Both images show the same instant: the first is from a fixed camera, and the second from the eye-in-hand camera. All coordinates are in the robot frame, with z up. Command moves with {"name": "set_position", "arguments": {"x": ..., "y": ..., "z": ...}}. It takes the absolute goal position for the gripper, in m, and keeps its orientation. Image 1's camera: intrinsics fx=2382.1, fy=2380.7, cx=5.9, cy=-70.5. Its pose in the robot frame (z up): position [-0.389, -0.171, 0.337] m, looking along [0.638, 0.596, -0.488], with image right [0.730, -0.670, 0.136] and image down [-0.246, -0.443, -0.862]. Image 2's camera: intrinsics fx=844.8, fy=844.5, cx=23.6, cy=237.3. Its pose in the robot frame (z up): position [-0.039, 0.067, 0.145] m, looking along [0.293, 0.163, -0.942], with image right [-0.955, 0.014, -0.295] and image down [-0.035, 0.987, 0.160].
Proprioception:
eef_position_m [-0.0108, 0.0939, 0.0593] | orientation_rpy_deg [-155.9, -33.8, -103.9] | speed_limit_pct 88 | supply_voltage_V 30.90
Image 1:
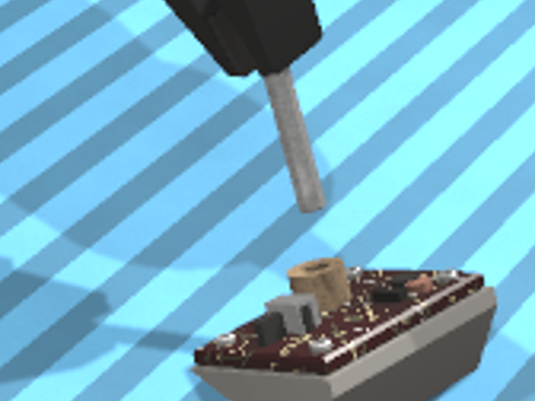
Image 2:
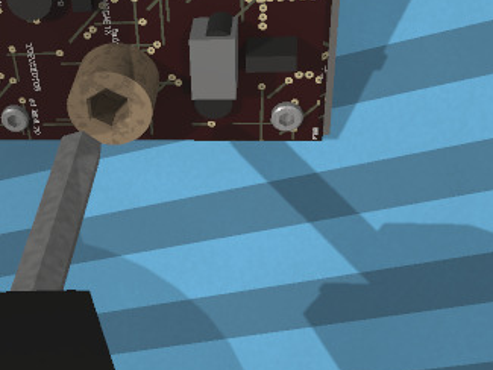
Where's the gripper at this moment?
[-0.0108, 0.0939, 0.0593]
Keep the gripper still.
{"name": "set_position", "arguments": {"x": -0.0108, "y": 0.0939, "z": 0.0593}}
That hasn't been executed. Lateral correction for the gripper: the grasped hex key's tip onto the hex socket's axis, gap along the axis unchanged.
{"name": "set_position", "arguments": {"x": -0.0121, "y": 0.0961, "z": 0.0579}}
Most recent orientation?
[-155.9, -33.8, -103.9]
